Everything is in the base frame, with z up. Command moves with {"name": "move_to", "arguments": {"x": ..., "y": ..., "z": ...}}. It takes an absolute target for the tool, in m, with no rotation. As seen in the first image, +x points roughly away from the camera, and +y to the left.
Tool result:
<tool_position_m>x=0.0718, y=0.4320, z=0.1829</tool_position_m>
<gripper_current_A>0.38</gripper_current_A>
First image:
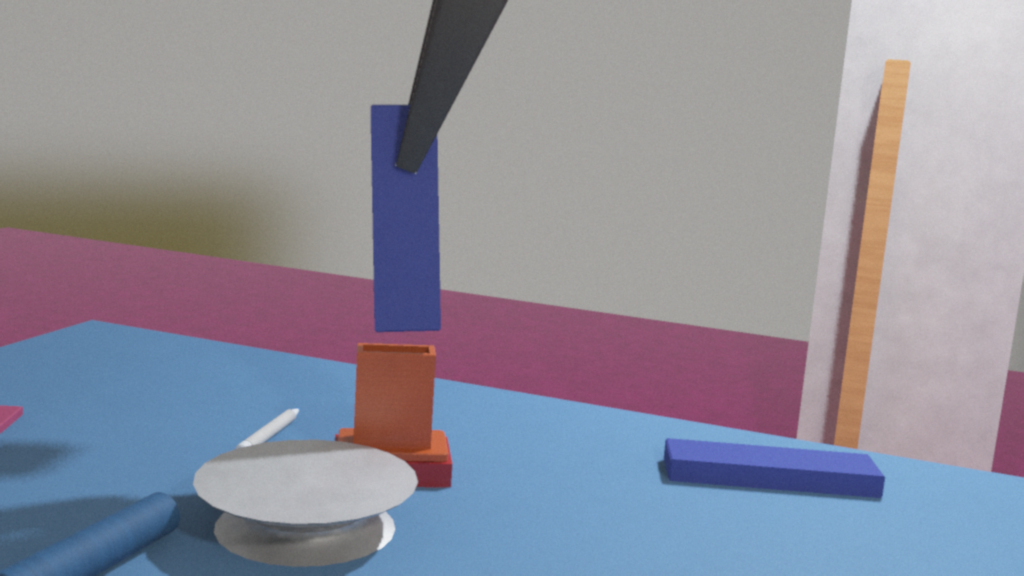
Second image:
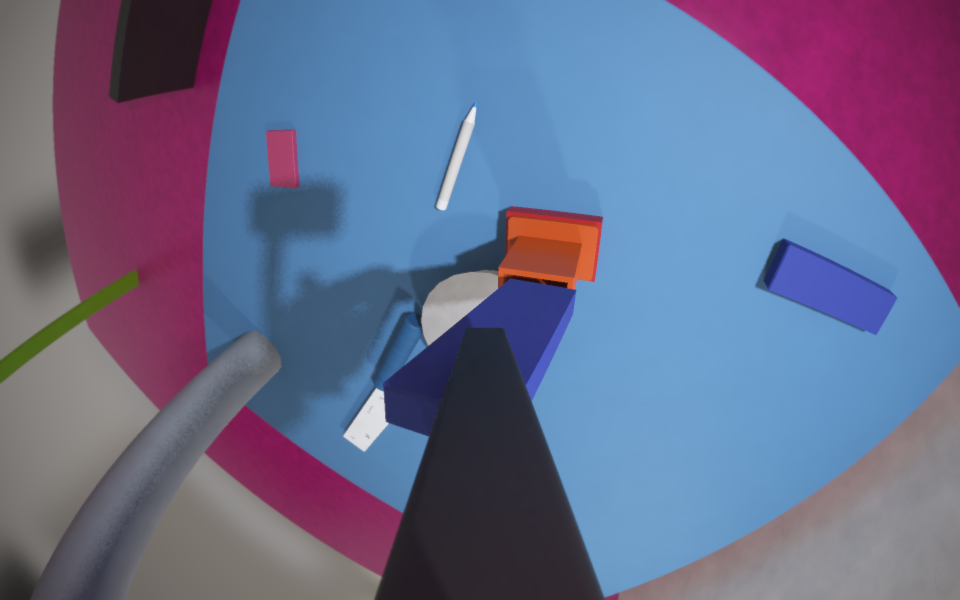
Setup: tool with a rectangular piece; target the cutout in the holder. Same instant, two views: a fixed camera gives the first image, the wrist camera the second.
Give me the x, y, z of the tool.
x=0.0718, y=0.4320, z=0.1829
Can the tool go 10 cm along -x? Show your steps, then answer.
Now at x=0.0718, y=0.4320, z=0.1829
Move by x=-0.1000, y=0.0000, z=0.0000
x: 0.0718 - 0.1000 = -0.0282
y: 0.4320 + 0.0000 = 0.4320
z: 0.1829 + 0.0000 = 0.1829
So: {"name": "move_to", "arguments": {"x": -0.0282, "y": 0.4320, "z": 0.1829}}
